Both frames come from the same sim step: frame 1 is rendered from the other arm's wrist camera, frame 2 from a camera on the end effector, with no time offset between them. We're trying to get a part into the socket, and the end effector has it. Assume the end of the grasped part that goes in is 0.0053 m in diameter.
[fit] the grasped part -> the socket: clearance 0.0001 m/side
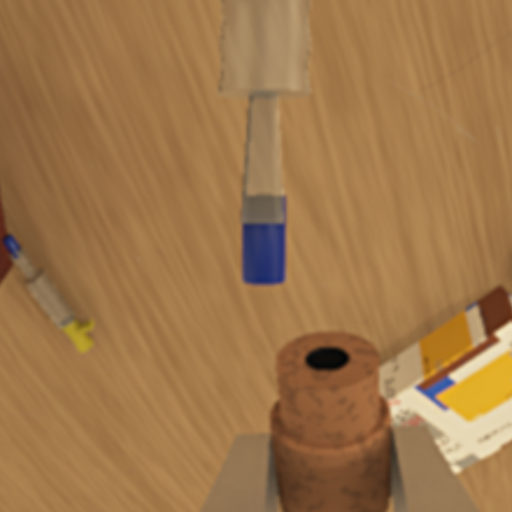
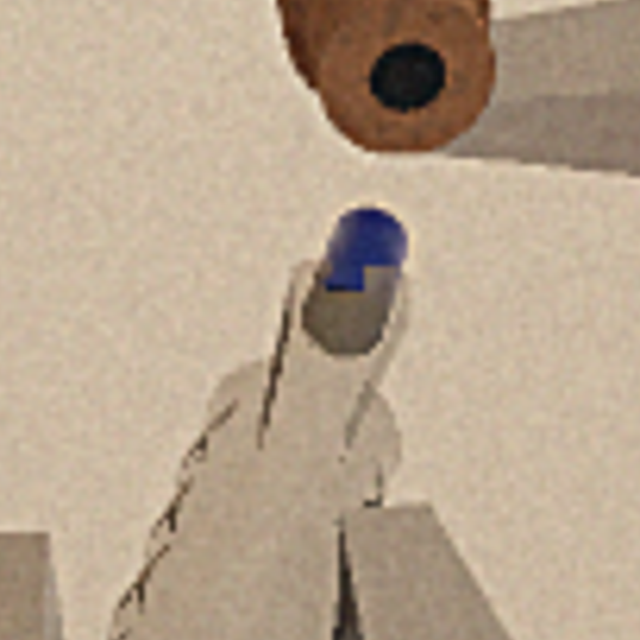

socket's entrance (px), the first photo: (327, 358)
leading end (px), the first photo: (264, 281)
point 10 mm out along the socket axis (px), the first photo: (323, 286)
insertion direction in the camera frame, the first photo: [0.04, 0.95, 0.31]
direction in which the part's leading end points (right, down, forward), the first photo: [0.00, 1.00, 0.01]
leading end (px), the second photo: (370, 239)
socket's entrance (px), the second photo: (407, 77)
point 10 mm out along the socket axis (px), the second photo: (432, 149)
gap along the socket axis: 9 mm
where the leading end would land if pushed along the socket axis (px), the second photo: (353, 171)
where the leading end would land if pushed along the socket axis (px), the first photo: (270, 343)

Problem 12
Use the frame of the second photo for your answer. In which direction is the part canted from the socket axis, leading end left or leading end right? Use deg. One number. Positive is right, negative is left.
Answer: 16

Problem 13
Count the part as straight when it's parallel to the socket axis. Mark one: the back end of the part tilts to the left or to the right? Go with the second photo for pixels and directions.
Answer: left

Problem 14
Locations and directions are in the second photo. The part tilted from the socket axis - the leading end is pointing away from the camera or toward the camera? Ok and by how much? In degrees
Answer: away, 7°

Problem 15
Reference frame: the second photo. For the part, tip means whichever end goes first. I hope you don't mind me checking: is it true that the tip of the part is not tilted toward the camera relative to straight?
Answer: Yes

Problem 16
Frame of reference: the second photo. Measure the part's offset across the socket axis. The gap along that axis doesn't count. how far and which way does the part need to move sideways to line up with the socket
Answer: 5 mm right

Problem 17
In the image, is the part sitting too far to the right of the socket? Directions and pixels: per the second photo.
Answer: No

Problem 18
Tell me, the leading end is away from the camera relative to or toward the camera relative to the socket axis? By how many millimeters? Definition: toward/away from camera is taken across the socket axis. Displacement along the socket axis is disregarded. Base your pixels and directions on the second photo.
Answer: away, 6 mm

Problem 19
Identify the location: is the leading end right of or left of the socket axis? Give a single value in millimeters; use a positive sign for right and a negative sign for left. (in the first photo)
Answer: -7

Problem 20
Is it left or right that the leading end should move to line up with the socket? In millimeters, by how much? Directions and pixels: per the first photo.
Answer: right, 7 mm
